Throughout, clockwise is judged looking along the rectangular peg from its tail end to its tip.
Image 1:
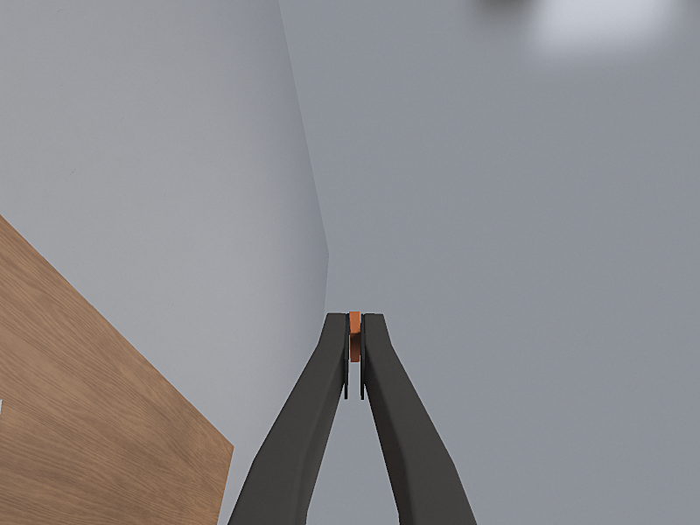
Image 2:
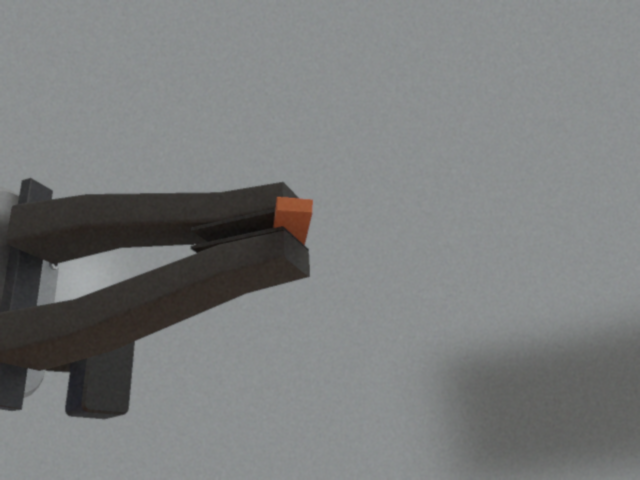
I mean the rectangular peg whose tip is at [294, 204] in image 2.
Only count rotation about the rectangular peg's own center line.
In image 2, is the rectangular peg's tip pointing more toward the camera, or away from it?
toward
